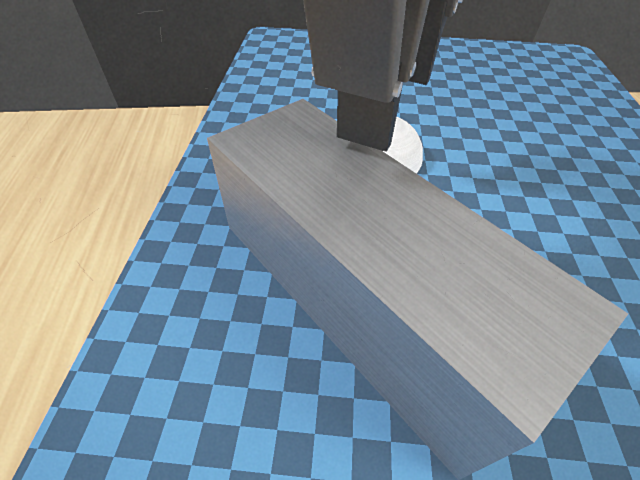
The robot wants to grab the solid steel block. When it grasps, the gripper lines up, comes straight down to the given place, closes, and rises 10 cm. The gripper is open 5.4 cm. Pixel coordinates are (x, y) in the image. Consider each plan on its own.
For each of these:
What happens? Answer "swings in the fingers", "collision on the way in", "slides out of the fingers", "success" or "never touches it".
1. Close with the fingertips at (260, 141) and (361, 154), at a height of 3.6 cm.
slides out of the fingers
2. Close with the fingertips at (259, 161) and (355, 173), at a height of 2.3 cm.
slides out of the fingers
